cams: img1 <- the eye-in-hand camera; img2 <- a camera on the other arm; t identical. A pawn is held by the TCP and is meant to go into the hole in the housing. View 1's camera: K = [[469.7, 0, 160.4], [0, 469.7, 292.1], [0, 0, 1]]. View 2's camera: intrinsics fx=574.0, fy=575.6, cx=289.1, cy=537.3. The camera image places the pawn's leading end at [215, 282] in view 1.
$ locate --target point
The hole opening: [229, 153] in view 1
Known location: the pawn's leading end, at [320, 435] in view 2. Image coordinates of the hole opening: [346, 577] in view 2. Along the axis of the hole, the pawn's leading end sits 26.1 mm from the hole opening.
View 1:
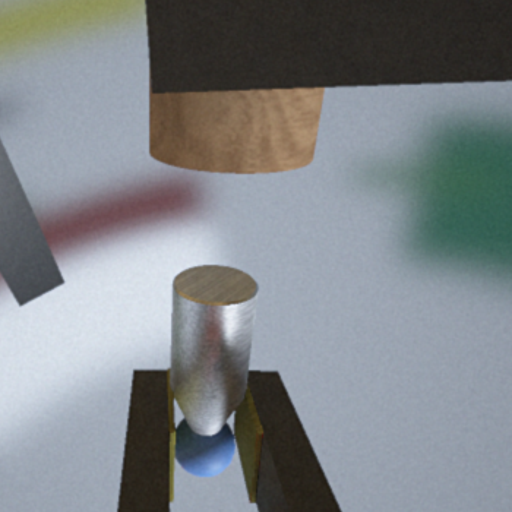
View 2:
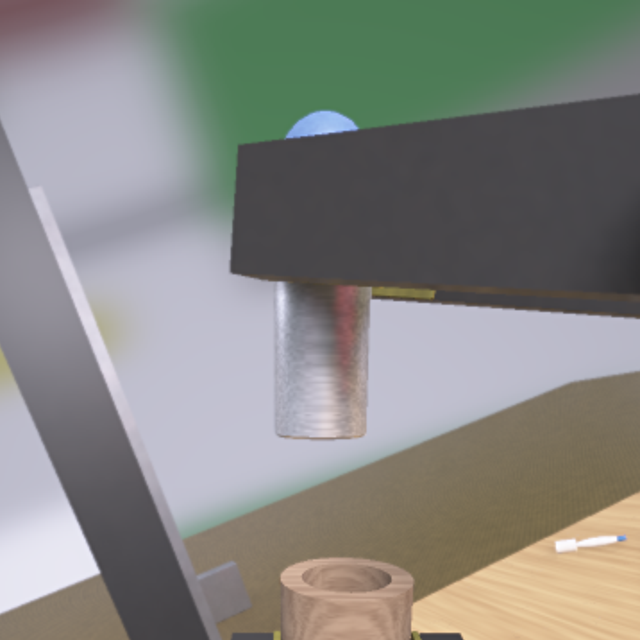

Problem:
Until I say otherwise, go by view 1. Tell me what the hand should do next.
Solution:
Move the pawn 0.8 mm right and 6.6 mm to the near side. Then push it straight in.

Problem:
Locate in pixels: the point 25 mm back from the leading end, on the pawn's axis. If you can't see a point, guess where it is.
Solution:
[207, 382]

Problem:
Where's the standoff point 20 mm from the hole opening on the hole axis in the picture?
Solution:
[220, 268]

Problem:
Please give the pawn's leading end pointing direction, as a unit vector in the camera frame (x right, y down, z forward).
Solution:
[0.01, -0.88, -0.48]

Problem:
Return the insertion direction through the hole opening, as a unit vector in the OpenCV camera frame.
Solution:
[0.01, -0.88, -0.48]

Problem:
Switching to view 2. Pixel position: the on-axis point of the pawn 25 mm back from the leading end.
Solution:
[322, 289]

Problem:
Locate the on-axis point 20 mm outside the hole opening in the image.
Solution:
[349, 472]

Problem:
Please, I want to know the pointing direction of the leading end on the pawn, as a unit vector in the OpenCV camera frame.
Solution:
[0.00, 0.97, 0.26]

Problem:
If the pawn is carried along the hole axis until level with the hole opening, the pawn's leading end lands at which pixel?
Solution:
[318, 570]

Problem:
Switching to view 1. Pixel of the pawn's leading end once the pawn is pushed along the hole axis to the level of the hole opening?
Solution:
[225, 144]
